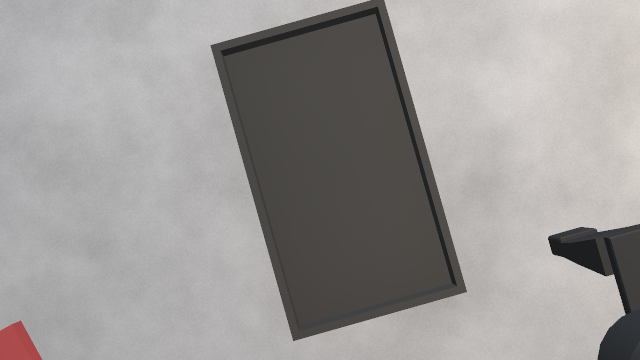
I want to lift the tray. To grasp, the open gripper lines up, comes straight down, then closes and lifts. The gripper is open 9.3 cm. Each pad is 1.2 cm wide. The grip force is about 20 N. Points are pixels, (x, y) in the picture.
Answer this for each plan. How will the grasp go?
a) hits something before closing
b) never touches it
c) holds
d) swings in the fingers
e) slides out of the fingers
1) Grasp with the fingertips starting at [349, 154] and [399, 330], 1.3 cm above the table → c
